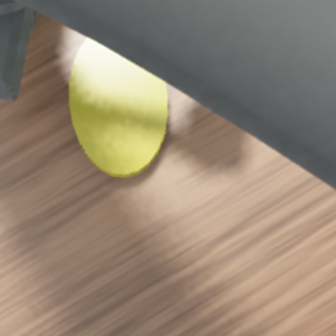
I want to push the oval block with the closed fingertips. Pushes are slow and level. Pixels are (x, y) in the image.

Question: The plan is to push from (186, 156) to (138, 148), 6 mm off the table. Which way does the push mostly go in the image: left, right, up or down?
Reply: left

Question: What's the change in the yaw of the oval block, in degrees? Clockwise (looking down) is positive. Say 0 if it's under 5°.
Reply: 18
